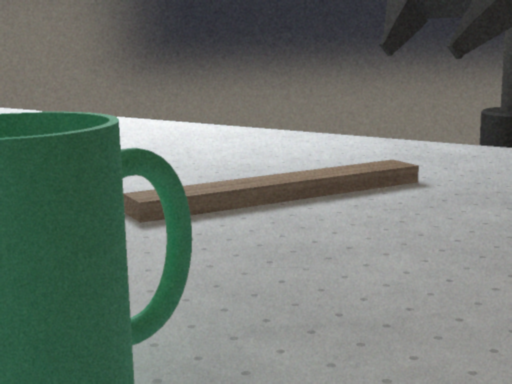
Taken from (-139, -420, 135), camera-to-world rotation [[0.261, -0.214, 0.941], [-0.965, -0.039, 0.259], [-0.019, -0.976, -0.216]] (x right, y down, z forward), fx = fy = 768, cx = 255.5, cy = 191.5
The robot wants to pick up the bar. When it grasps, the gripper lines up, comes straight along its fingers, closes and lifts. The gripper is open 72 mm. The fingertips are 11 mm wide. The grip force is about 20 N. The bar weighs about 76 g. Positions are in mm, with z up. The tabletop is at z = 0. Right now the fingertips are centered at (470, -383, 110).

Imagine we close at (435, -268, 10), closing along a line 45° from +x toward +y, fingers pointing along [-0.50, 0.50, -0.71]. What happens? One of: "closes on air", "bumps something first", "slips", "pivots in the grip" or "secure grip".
secure grip
